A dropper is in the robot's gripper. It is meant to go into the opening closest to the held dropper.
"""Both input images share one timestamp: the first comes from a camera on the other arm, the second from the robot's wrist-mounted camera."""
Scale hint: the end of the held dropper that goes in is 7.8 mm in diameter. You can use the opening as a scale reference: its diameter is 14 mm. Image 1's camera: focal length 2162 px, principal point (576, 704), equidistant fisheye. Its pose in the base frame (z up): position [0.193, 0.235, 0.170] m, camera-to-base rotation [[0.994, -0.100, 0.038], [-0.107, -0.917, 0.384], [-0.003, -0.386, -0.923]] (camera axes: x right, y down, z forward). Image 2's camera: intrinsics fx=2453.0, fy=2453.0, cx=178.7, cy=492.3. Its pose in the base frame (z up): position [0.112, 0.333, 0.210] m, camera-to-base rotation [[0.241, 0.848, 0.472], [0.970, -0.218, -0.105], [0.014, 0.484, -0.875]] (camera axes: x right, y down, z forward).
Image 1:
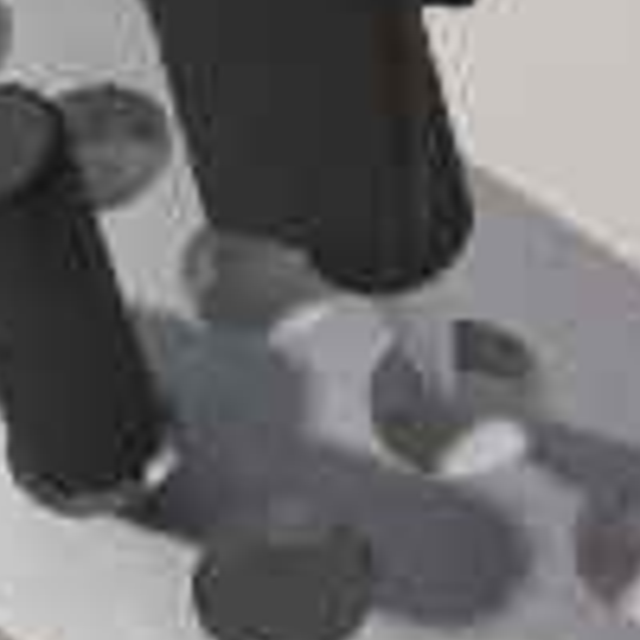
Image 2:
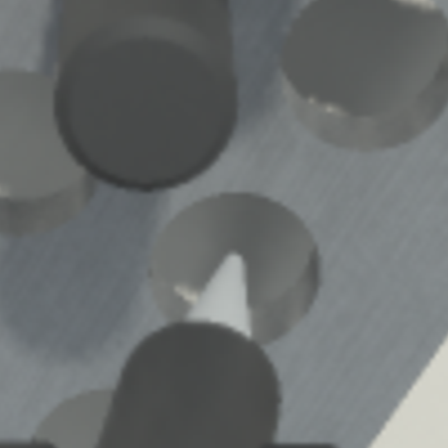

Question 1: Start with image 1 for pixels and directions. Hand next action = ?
Tilt the dropper's rear end 5° right and 6° farther from the camera, pivoting on its tip. Then guide it straight in.
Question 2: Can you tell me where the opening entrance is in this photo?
(457, 396)
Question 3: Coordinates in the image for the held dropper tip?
(444, 394)
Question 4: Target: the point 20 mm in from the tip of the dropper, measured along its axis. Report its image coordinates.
(404, 274)
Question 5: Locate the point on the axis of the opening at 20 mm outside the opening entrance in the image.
(443, 248)
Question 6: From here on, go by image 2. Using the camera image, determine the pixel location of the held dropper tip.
(233, 263)
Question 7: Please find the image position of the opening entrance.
(234, 272)
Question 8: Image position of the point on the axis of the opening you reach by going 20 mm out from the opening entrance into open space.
(243, 382)
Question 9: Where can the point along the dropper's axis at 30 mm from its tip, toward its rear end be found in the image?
(196, 408)
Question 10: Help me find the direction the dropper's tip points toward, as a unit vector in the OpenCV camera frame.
[0.11, -0.42, 0.90]
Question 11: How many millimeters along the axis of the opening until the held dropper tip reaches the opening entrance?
0 mm
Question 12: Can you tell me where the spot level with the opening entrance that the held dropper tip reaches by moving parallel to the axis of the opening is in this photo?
(233, 261)
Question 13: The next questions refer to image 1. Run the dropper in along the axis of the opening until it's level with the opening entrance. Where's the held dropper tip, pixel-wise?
(445, 396)
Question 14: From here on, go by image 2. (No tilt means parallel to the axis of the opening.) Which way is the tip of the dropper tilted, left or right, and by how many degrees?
Right, 6 degrees
